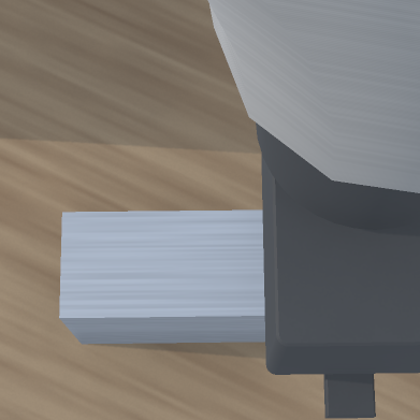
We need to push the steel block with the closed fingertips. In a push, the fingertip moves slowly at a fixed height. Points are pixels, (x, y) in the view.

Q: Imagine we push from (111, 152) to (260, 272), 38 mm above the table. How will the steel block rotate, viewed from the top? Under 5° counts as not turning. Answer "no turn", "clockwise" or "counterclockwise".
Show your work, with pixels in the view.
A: In the view, it goes mostly right.
The center of mass is at (173, 280). Projected to the push's height, it's at (172, 274).
The push's line passes above the center of mass.
Pushing right, above the center of mass, turns it clockwise.
Answer: clockwise
